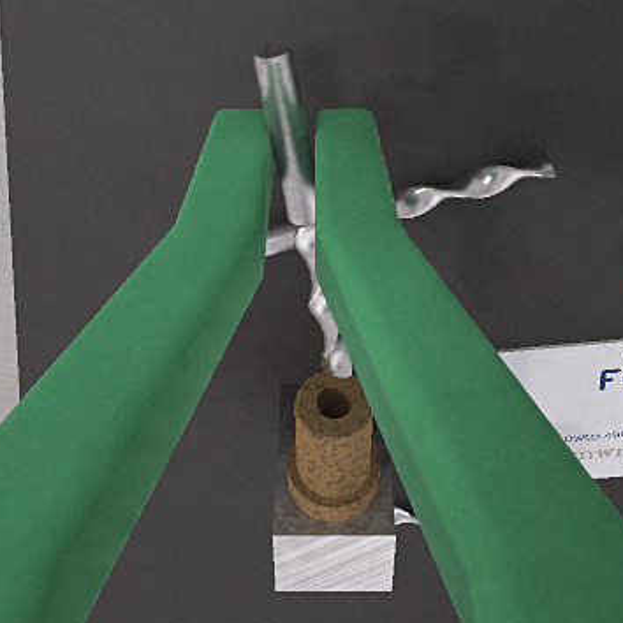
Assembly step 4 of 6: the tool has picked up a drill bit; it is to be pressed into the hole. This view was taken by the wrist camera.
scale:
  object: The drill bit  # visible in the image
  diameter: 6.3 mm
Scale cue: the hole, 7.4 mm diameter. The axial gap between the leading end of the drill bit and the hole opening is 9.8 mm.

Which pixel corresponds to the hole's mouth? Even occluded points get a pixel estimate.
(333,402)
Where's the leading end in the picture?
(337,370)
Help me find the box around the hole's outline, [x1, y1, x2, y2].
[316, 386, 351, 418]
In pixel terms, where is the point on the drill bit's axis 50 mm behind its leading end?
(296,171)
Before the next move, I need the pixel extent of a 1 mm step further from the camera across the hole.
4.3
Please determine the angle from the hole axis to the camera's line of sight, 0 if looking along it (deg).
36.3°
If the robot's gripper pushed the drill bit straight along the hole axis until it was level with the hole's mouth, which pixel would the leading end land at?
(337,402)
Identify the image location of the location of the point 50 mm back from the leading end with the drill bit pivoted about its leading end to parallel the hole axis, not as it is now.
(340,169)
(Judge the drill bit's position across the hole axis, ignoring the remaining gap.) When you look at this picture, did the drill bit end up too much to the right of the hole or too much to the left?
right
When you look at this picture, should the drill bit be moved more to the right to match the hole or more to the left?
left
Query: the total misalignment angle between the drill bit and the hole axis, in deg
8.4°
